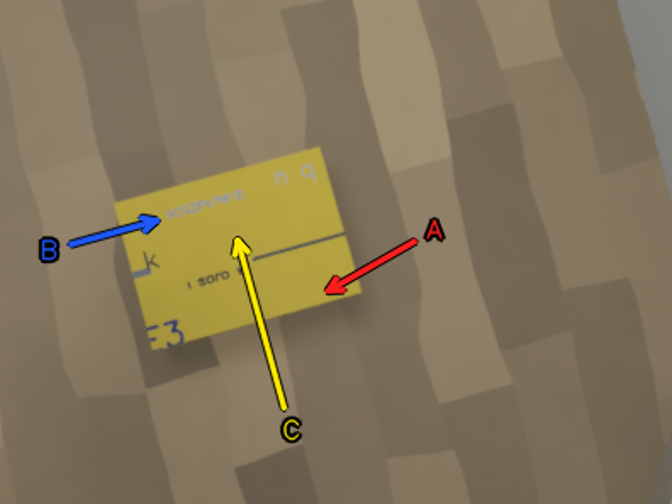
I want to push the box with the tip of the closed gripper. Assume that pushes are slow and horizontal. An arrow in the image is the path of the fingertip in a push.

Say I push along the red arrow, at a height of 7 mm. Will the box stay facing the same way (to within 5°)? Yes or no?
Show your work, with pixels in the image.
The push goes from (414, 241) to (328, 290).
In the image, it goes mostly left.
The center of mass is at (239, 250).
The push's line passes below the center of mass.
Pushing left, below the center of mass, turns it clockwise.
Answer: No
